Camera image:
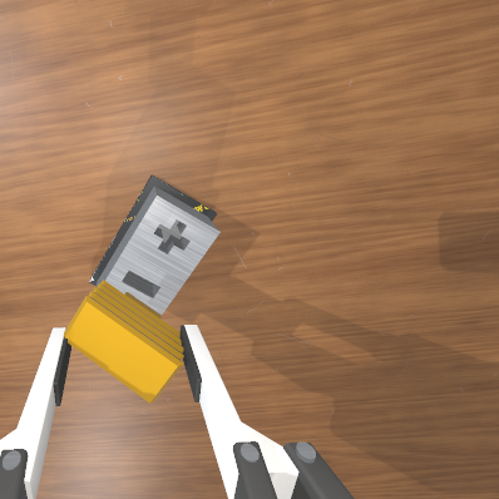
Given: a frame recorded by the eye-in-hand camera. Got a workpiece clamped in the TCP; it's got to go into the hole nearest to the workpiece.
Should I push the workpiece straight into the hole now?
No. Swing the workpiece's tail end 11° to the right and 9° away from the viewer, pivoting on its tip. Shift the workpiece 0.5 mm to the right and 1.9 mm toward the viewer. Then slide it straight in.
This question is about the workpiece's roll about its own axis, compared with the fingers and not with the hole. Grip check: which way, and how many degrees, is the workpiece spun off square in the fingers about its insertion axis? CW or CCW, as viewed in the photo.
CW 32°
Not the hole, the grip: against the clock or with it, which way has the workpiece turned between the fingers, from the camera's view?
with
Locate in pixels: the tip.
[140, 309]
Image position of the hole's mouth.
[141, 284]
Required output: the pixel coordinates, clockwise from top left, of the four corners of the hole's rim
[128, 270], [160, 287], [153, 298], [121, 281]
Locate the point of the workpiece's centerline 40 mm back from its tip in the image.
[121, 346]
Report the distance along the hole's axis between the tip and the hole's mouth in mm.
25.0 mm
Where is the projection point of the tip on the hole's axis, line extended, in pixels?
[141, 306]
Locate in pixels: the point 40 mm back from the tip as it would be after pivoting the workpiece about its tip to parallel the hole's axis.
[139, 361]
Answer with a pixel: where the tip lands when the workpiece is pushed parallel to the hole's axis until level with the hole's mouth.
[140, 287]
